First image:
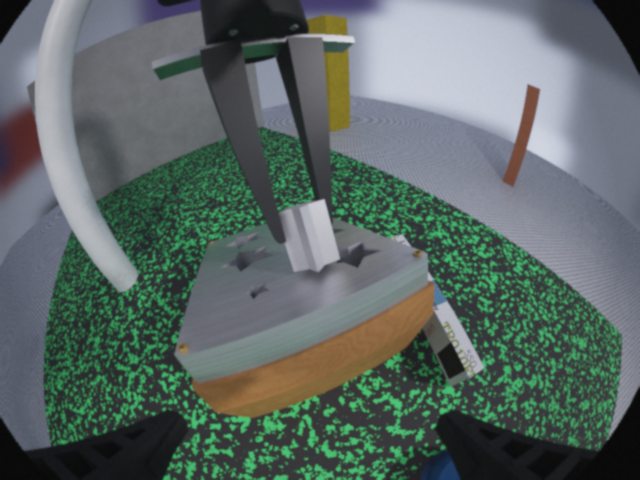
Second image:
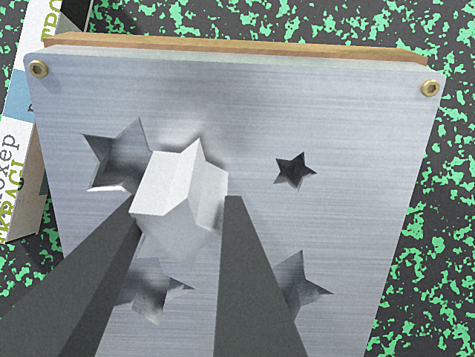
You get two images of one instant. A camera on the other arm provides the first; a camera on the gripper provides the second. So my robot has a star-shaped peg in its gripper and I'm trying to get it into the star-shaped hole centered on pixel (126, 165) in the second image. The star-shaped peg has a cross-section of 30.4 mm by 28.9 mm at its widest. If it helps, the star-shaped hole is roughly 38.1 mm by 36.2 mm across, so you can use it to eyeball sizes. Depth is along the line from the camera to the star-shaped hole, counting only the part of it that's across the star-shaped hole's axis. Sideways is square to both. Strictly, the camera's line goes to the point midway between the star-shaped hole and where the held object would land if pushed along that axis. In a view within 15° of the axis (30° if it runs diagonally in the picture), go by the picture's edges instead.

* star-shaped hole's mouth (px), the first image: (351, 254)
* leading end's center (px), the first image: (316, 263)
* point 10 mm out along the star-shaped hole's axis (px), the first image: (348, 240)
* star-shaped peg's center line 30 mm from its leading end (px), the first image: (303, 219)
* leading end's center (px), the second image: (188, 171)
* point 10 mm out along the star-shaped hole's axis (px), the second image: (119, 176)
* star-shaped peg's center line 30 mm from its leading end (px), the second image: (178, 218)
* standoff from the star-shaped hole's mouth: 3.2 mm
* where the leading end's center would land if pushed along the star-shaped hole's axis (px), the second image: (189, 168)
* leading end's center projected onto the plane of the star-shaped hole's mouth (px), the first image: (317, 267)
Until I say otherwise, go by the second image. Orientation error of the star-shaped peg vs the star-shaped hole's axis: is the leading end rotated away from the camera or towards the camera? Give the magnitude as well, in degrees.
towards, 5 deg
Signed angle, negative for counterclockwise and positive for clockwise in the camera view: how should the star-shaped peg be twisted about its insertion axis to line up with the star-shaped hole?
2°
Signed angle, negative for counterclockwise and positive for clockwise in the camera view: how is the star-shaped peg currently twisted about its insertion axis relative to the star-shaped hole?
-2°
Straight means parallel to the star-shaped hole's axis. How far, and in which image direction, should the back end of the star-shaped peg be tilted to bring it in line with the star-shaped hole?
2° to the left
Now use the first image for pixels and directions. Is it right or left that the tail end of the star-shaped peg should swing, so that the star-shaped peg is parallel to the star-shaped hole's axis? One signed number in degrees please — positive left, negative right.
-2
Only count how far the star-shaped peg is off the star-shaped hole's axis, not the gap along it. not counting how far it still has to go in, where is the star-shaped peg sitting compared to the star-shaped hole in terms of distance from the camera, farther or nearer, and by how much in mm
nearer, 8.5 mm
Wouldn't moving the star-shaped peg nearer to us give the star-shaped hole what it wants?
No
